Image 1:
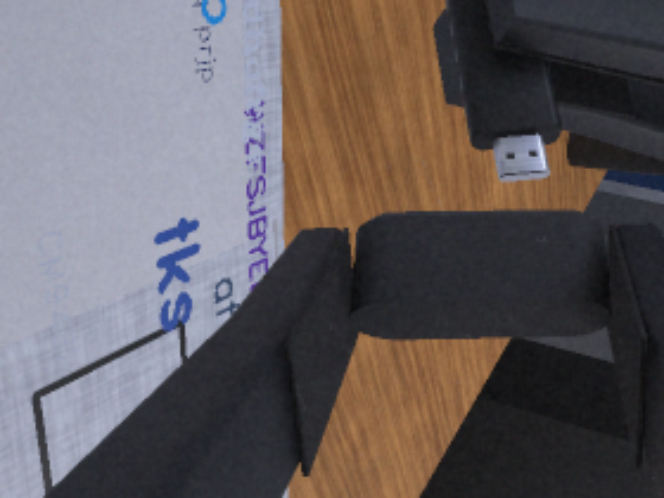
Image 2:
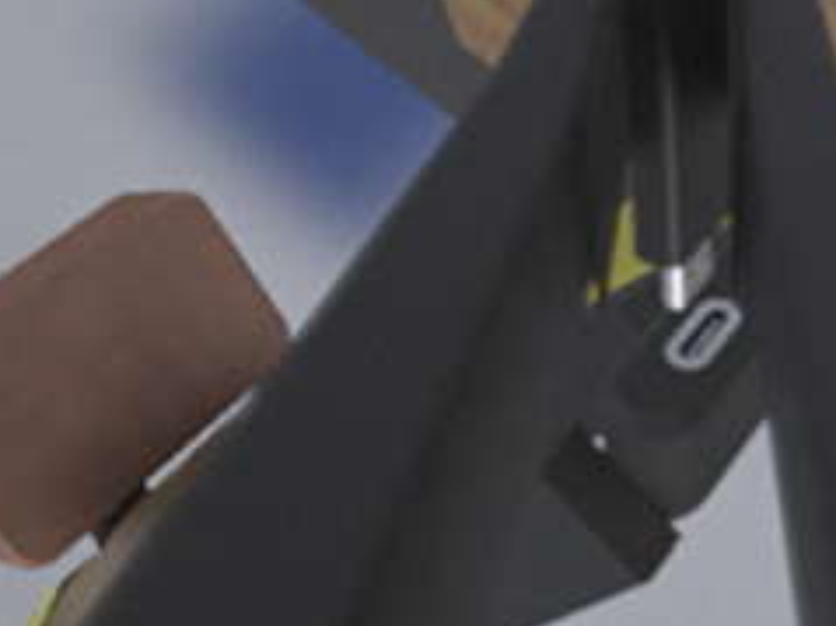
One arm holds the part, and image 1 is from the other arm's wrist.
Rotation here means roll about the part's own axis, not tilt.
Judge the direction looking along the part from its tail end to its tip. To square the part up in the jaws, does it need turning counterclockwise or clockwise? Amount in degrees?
24.0° counterclockwise
